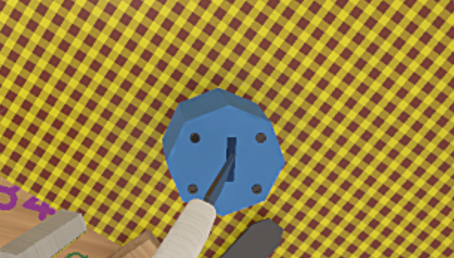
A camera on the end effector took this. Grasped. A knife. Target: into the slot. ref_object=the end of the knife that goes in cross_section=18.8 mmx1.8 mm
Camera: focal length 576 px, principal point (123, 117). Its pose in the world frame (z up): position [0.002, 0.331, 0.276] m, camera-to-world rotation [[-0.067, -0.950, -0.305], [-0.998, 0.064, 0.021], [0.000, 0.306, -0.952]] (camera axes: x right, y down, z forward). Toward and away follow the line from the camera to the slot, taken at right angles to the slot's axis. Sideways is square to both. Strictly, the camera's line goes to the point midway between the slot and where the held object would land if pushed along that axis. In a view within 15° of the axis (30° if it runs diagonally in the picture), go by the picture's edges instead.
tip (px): (230, 166)
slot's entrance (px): (230, 159)
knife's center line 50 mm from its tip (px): (198, 219)
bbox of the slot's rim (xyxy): [224, 137, 236, 181]
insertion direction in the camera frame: [0.00, -0.31, 0.95]
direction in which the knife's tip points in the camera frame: [0.38, -0.30, 0.87]
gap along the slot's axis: 10.6 mm
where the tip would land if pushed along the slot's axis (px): (225, 156)
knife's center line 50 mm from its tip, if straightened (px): (255, 222)
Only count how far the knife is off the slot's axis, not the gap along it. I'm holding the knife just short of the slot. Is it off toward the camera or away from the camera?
It's off toward the camera.
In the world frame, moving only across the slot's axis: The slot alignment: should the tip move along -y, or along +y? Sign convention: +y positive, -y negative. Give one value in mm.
-2.1
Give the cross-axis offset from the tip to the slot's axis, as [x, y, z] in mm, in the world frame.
[-1.5, -2.1, 0.0]
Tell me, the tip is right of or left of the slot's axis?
left
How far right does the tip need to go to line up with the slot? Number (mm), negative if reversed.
1.4
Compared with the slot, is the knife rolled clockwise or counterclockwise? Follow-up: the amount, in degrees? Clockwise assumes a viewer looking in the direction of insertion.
clockwise, 15.4°
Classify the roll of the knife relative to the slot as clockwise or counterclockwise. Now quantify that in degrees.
clockwise, 15.4°
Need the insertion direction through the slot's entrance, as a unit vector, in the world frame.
[0.00, 0.00, -1.00]
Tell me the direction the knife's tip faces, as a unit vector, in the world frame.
[-0.01, -0.38, -0.92]
